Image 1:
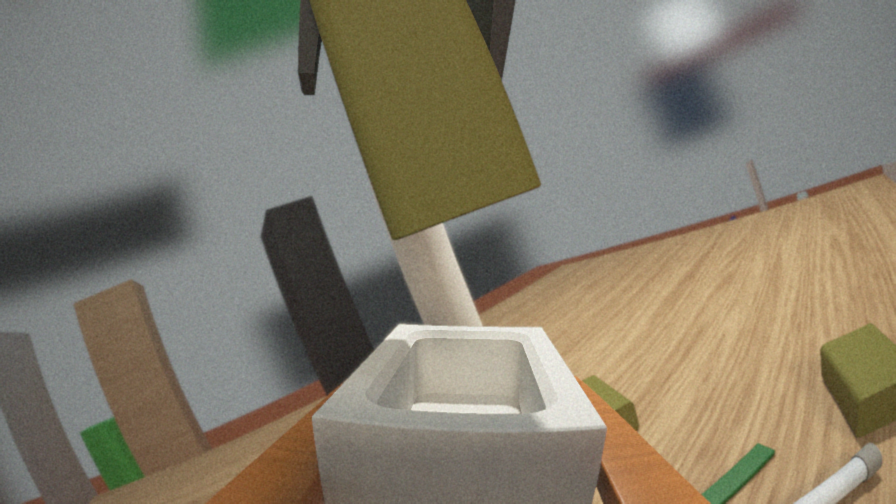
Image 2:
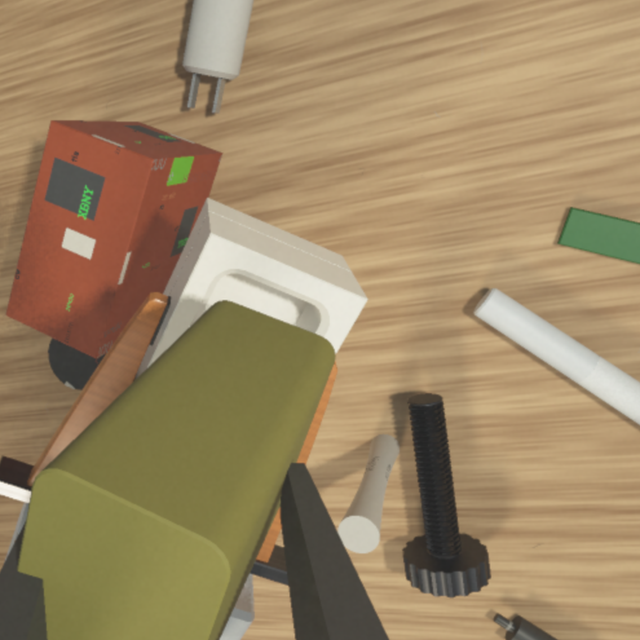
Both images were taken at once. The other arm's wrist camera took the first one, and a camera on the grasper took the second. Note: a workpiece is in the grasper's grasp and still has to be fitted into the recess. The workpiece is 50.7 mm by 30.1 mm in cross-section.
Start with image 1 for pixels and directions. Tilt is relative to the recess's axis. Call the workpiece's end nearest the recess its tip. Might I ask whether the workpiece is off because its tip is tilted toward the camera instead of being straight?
No
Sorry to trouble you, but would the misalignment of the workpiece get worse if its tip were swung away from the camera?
Yes
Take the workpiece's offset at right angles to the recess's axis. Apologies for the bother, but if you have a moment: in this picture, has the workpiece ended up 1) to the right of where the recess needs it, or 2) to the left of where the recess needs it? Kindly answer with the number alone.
2
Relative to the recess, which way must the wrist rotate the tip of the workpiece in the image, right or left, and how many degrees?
Left, 21 degrees
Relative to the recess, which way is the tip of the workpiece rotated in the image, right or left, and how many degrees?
Right, 21 degrees
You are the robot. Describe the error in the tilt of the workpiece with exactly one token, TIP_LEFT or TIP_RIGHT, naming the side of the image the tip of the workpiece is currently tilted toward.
TIP_RIGHT
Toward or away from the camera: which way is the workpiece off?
Away from the camera
